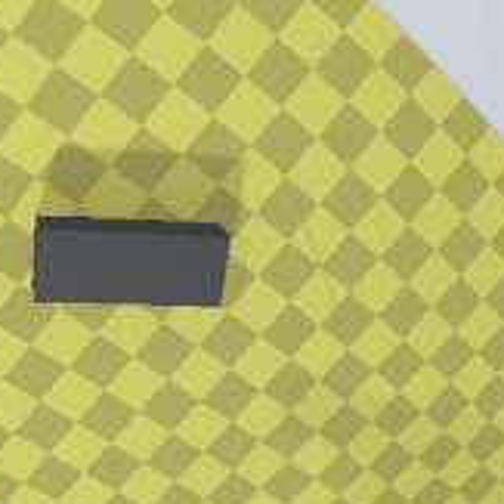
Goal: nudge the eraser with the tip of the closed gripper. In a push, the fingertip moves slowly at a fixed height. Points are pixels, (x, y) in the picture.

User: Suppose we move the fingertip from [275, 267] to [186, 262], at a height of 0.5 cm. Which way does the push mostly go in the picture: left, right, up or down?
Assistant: left

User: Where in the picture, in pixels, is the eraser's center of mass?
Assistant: [129, 261]

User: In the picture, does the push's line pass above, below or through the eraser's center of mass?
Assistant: Through it

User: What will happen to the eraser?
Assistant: It slides along with almost no turn.
